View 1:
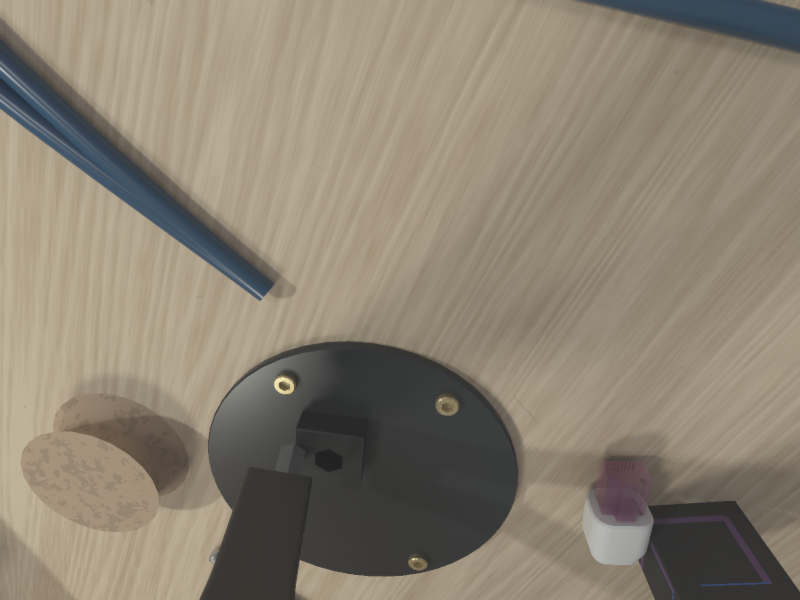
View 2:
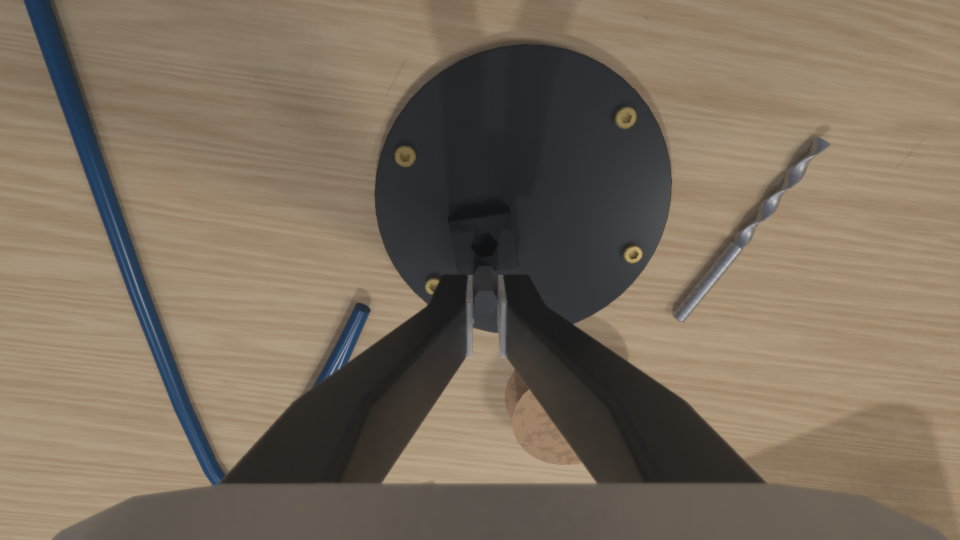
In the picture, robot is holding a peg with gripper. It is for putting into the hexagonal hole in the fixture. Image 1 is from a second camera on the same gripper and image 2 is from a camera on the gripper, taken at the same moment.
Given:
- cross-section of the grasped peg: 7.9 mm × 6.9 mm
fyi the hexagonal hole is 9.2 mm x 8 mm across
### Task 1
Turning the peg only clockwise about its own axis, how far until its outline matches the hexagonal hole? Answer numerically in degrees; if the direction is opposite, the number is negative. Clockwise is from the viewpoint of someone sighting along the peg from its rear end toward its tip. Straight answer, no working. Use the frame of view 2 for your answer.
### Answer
-10
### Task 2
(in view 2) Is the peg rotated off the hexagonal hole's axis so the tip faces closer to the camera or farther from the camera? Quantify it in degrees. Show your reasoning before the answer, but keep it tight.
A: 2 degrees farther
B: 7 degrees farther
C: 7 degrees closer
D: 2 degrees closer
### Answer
Tip at [484, 275]
20 mm back along its center line: [485, 295]
If it were straight, that would be at [486, 302]
The difference has a component of 7.0 px closer to the camera
At about 3.02 px/mm, that's 7.0 / 3.02 = 2.3 mm
Its rear end leans asin(2.3 / 20) = 7° that way, so its tip points farther from the camera
=> B
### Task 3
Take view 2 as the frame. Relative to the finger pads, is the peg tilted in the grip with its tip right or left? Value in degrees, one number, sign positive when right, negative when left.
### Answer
0
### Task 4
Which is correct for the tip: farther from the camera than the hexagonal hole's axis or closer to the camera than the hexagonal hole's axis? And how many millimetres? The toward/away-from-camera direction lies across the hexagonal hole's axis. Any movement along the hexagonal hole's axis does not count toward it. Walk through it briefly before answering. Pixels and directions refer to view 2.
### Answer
View 2: tip at [484, 275], hexagonal hole at [484, 245]
View 1: tip at [292, 453], hexagonal hole at [328, 460]
Let g be the gap along the axis, d the offset away from view 2's camera, and s the offset to the right in view 2
s ≈ -0.5 mm
In view 2 it looks 10.1 mm out along the axis: 0.35 g + 0.94 d = 10.1
In view 1 it looks 0.7 mm out along the axis: 0.74 g + 0.06 d + 0.67 s = 0.7
Solving: g = 0.5 mm, d = 10.5 mm
=> farther, 10.5 mm
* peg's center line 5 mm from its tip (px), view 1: [289, 467]
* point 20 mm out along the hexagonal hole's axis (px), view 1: [311, 521]
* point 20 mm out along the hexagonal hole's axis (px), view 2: [486, 269]
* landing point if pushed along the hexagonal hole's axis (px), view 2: [484, 275]
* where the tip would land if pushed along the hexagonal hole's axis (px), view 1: [292, 452]
